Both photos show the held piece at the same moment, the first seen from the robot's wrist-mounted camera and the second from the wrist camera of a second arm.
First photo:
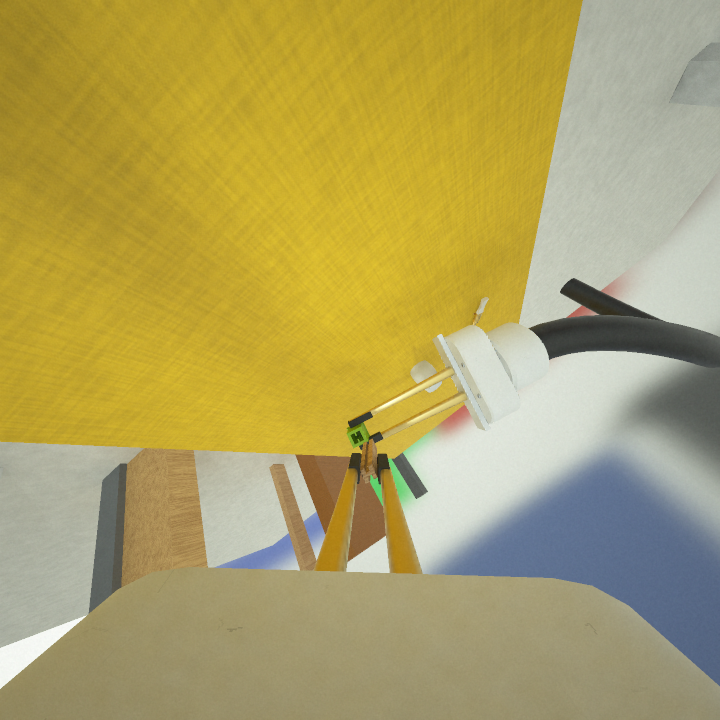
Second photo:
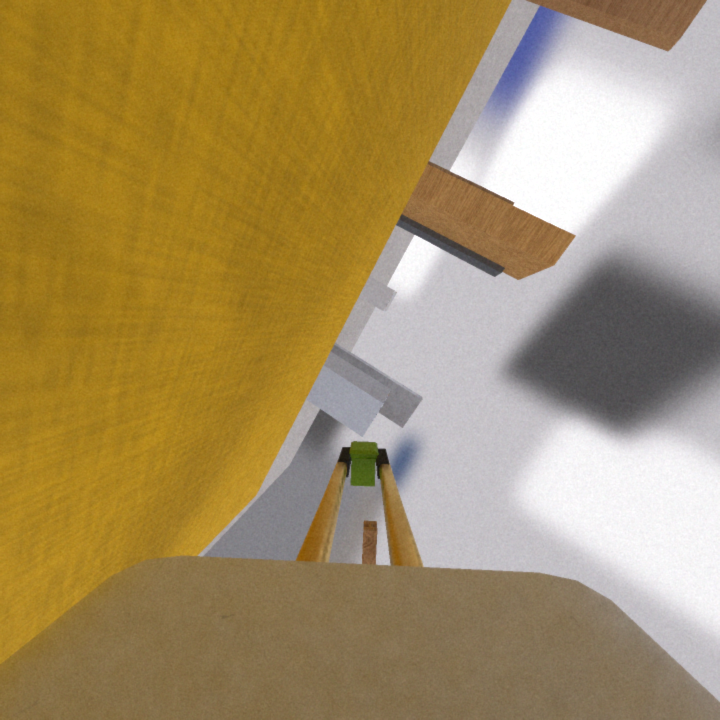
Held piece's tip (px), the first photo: [370, 445]
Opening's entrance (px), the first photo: [357, 437]
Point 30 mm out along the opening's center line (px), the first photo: [355, 446]
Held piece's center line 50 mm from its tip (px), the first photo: [369, 466]
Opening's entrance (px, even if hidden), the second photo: [362, 480]
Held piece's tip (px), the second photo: [370, 524]
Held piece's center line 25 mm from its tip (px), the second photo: [368, 562]
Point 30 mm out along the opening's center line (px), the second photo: [361, 522]
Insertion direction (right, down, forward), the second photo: [0.04, -1.00, -0.04]
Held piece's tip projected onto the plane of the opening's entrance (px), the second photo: [371, 489]
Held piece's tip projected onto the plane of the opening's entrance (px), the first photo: [370, 438]
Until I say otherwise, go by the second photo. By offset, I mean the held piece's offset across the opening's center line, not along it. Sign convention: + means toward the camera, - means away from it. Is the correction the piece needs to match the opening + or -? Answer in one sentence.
The correction is -.
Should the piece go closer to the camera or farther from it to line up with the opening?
Farther
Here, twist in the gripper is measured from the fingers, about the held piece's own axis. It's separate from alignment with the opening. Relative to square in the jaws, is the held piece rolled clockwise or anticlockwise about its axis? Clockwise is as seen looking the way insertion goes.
Anticlockwise
